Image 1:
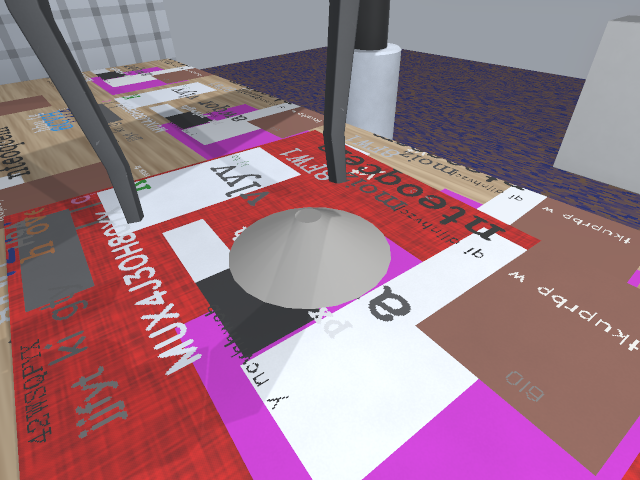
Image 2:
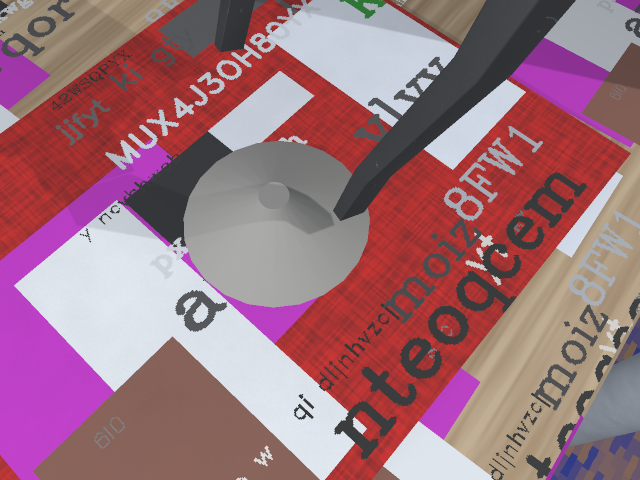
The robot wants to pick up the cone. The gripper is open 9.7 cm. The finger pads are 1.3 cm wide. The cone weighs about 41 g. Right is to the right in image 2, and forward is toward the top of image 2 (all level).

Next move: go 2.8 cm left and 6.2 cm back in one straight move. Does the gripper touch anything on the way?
No.
